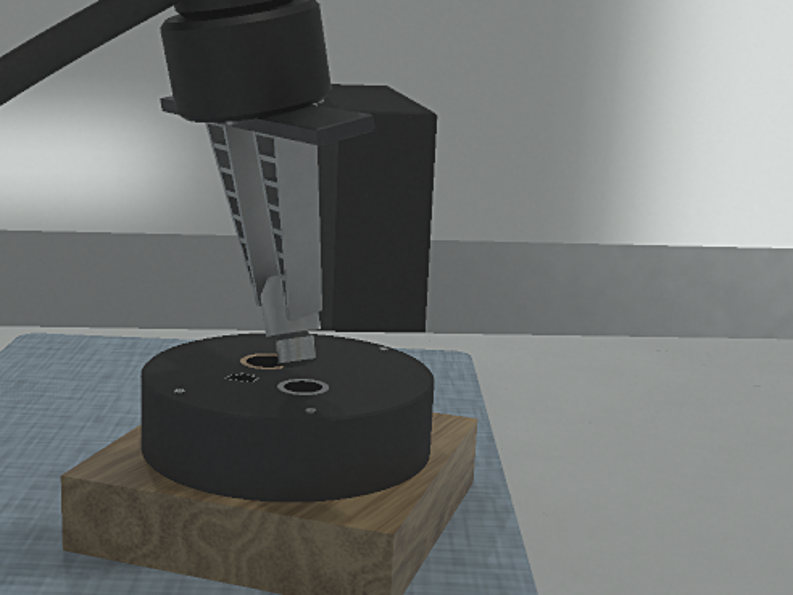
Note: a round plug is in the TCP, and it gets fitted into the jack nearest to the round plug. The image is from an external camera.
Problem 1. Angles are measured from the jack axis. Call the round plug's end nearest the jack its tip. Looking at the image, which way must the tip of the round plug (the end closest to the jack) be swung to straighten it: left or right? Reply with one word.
left
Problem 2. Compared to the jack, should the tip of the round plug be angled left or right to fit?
Left.
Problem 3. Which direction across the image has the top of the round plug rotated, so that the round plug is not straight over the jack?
Left
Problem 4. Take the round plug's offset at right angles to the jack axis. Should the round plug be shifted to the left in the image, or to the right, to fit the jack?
It should be shifted to the right.
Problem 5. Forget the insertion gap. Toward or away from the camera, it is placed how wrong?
Too much toward the camera
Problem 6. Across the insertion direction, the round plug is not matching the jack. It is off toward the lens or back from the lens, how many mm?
Toward the lens, 5.4 mm.
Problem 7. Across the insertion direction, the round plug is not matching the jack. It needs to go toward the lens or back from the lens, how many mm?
Back from the lens, 5.4 mm.
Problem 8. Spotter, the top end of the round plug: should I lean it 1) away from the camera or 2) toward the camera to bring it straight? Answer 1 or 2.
2
